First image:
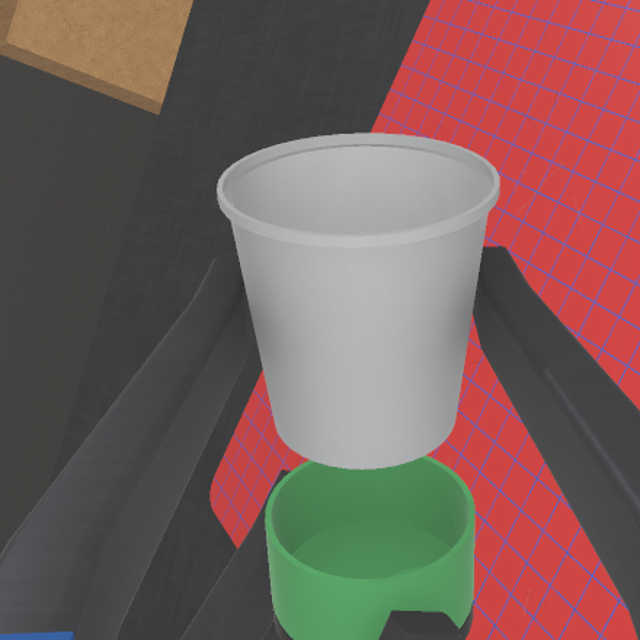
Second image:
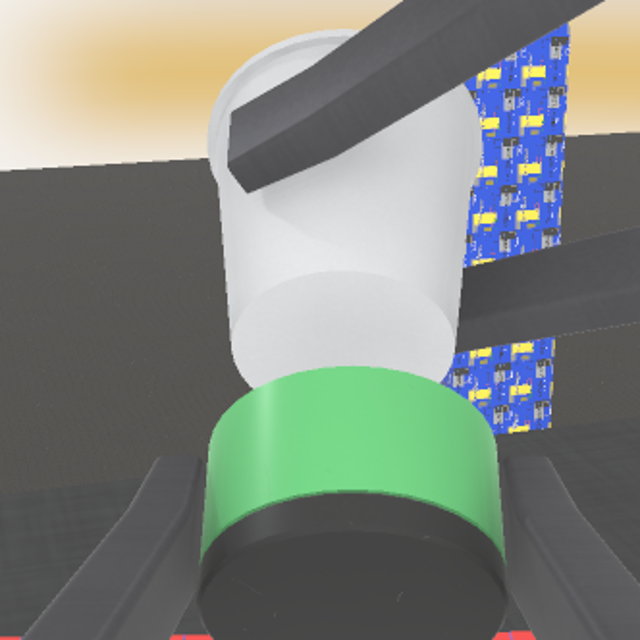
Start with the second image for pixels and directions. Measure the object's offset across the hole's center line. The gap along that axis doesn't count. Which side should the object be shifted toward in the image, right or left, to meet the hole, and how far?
Right, 1.6 mm
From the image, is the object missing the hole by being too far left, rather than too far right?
Yes
